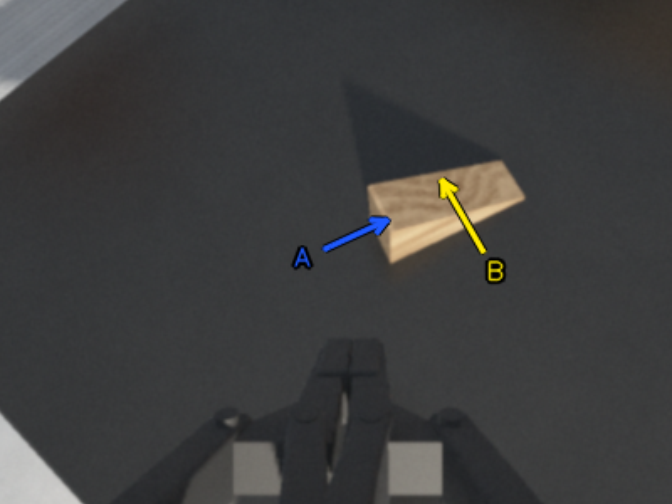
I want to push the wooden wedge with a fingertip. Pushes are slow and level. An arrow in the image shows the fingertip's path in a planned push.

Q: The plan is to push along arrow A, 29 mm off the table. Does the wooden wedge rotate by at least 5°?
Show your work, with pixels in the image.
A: The push goes from [325, 248] to [386, 220].
In the image, it goes mostly right.
The center of mass is at [430, 208]. Projected to the push's height, it's at [432, 199].
The push's line passes through the center of mass.
Pushing right, through the center of mass, slides it with almost no turn.
Answer: No.
